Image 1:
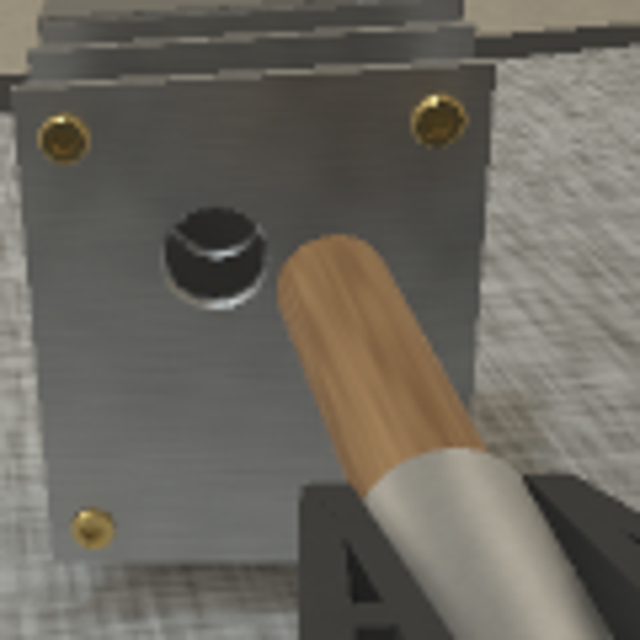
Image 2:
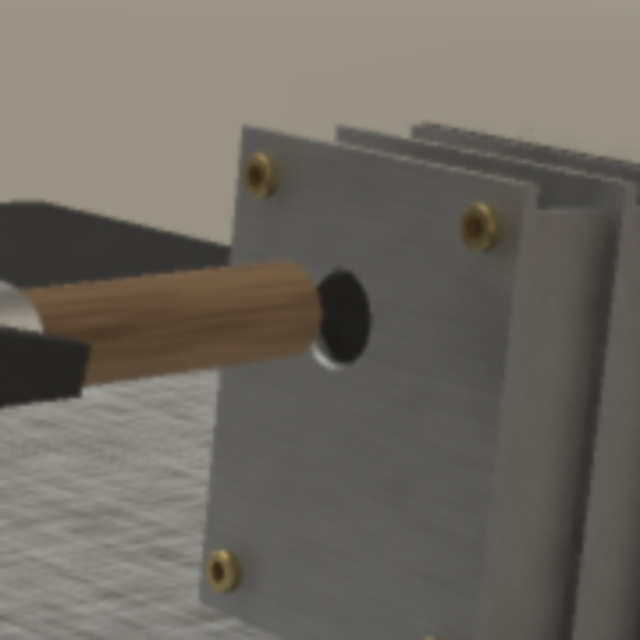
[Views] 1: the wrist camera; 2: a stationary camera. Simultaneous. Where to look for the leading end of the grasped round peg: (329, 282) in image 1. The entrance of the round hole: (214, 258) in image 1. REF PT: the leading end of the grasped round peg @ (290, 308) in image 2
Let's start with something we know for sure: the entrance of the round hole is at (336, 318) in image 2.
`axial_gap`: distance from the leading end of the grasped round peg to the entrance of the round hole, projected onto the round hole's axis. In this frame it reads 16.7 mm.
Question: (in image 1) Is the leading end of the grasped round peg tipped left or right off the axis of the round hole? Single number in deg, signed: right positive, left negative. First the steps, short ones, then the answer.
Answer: Leading end at (329, 282)
50 mm back along its center line: (468, 578)
If it were straight, that would be at (366, 564)
The difference has a component of 103.4 px right
At about 14.52 px/mm, that's 103.4 / 14.52 = 7.1 mm
Its rear end leans asin(7.1 / 50) = 8° that way, so its leading end points left
Answer: -8
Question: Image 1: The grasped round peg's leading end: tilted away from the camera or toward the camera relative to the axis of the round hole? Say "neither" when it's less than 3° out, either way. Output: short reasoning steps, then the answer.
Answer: Leading end at (329, 282)
50 mm back along its center line: (468, 578)
If it were straight, that would be at (366, 564)
The difference has a component of 21.1 px away from the camera
At about 11.62 px/mm, that's 21.1 / 11.62 = 1.8 mm
Its rear end leans asin(1.8 / 50) = 2° that way, so its leading end points toward the camera
Answer: neither
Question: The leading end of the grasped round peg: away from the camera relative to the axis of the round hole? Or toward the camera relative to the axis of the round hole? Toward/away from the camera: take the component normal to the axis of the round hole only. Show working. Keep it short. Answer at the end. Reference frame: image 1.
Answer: Image 1: leading end at (329, 282), round hole at (214, 258)
Image 2: leading end at (290, 308), round hole at (336, 318)
Let g be the gap along the axis, d the offset away from image 1's camera, and s the offset to the right in image 1
s ≈ 11.7 mm
In image 1 it looks 2.3 mm out along the axis: 0.38 g + 0.92 d - 0.08 s = 2.3
In image 2 it looks 5.1 mm out along the axis: 0.77 g + 0.12 d - 0.63 s = 5.1
Solving: g = 16.7 mm, d = -3.4 mm
Answer: Toward
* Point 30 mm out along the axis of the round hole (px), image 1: (210, 381)
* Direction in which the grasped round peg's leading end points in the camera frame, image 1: [-0.01, -0.52, 0.85]
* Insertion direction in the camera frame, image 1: [0.14, -0.50, 0.85]
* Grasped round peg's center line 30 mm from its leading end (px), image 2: (93, 333)
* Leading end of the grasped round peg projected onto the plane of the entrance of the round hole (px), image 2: (405, 303)
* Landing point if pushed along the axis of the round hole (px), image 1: (321, 221)
